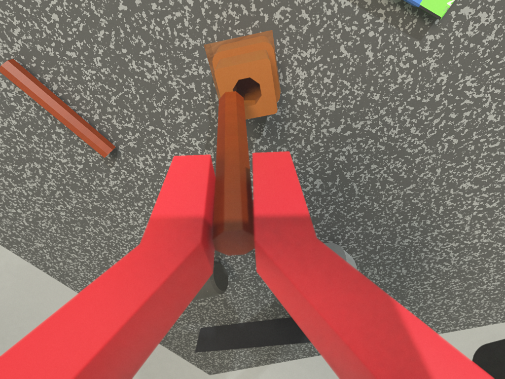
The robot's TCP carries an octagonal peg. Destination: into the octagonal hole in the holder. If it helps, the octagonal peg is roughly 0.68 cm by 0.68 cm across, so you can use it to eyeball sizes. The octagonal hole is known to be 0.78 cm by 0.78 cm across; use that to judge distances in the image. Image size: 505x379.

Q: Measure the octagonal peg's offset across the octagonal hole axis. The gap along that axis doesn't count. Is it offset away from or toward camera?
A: Away

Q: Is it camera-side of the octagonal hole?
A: No.

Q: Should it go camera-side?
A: Yes.

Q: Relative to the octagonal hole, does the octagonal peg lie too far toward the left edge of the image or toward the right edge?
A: It lies too far toward the left edge.

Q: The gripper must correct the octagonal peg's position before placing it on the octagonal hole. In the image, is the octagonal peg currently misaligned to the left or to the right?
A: To the left

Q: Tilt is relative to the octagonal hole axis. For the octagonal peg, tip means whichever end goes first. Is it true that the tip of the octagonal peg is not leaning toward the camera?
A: No

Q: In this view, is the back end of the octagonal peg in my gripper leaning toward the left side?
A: No
